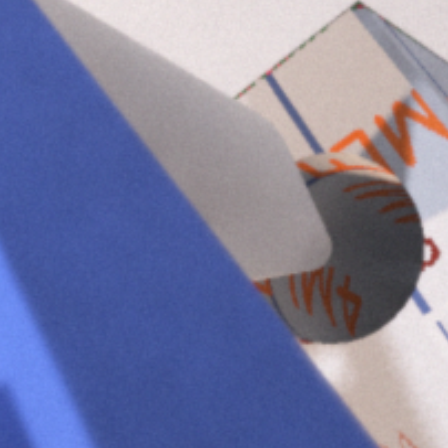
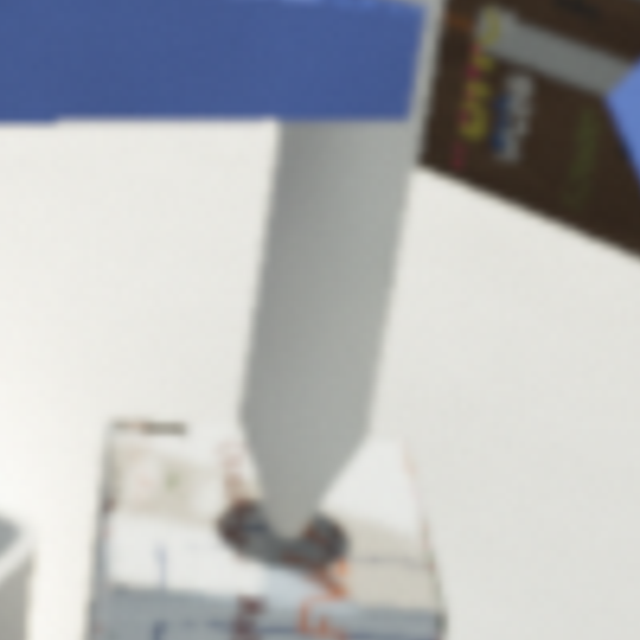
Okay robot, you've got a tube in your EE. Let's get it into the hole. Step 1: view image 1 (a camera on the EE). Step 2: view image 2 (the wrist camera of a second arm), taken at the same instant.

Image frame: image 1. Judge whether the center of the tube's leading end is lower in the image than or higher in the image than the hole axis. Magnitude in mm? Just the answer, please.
lower, 1.0 mm
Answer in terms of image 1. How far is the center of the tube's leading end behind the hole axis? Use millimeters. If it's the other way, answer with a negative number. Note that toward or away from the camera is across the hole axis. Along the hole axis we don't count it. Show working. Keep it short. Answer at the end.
Image 1: tip at (310, 247), hole at (326, 244)
Image 2: tip at (286, 528), hole at (282, 534)
Let g be the gap along the axis, d the offset away from image 1's camera, and s the offset downward in image 1
s ≈ 1.0 mm
In image 1 it looks 1.0 mm out along the axis: 0.58 g + 0.82 d - 0.01 s = 1.0
In image 2 it looks 0.9 mm out along the axis: 0.86 g + 0.31 d + 0.4 s = 0.9
Solving: g = 0.2 mm, d = 1.1 mm
Answer: 1.1
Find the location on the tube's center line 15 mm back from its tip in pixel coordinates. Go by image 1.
(205, 191)
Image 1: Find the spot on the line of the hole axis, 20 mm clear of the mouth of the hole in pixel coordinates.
(184, 167)
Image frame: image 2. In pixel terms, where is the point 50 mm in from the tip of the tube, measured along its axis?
(344, 157)
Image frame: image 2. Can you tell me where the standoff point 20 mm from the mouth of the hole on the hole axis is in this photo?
(305, 392)
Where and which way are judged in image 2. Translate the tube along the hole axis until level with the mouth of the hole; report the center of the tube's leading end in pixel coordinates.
(286, 529)
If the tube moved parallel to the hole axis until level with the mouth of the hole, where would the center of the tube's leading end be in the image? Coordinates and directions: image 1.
(311, 248)
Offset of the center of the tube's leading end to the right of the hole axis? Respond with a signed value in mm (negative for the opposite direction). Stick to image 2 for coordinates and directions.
0.3
